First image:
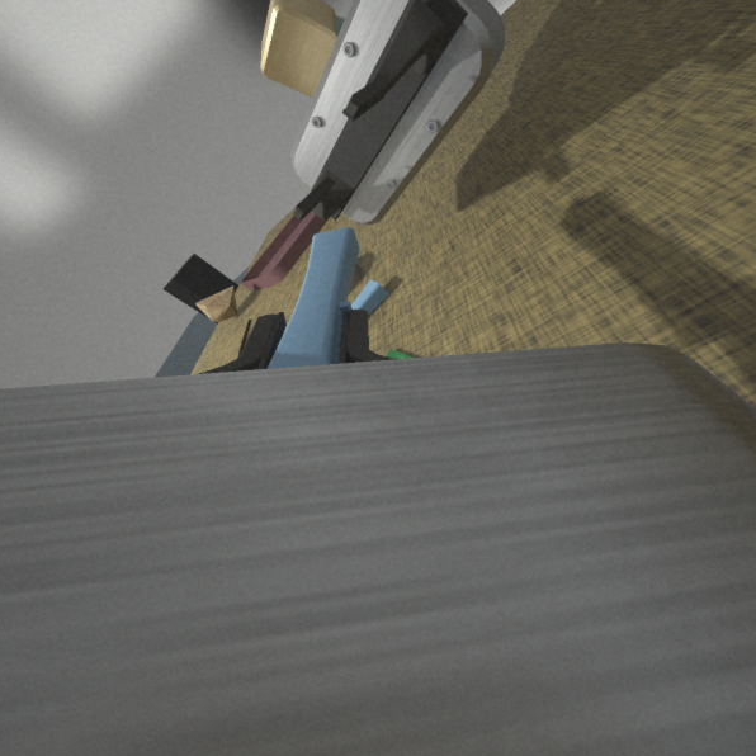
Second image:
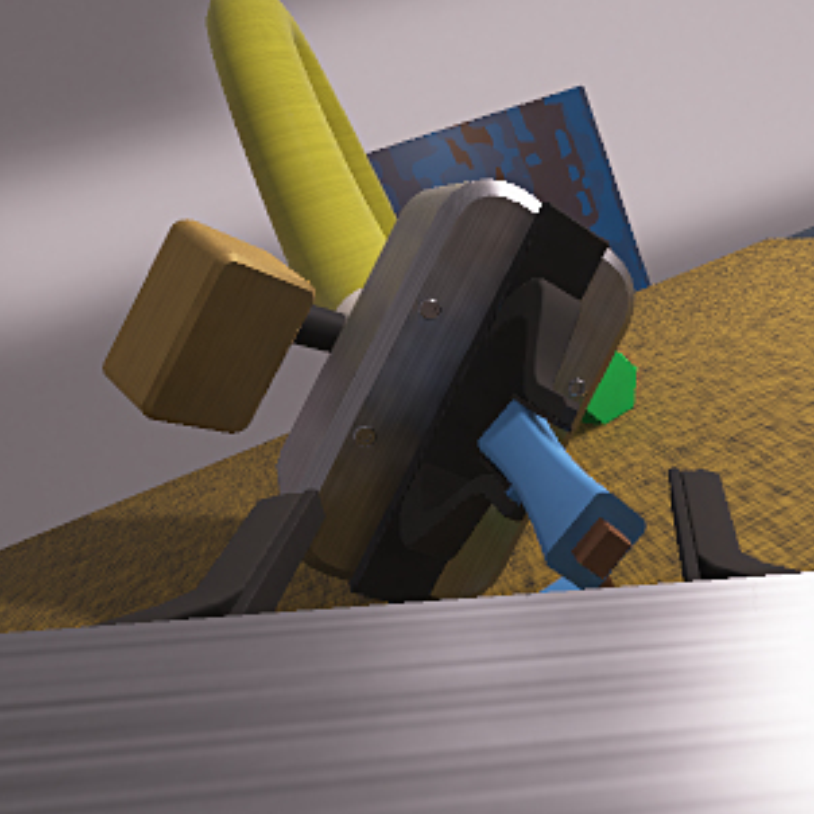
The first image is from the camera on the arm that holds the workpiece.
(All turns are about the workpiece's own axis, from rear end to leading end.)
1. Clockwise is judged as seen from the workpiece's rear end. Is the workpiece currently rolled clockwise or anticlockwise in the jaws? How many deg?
anticlockwise, 12.2°
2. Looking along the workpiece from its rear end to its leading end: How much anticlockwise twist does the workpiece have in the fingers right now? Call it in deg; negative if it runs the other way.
12.2
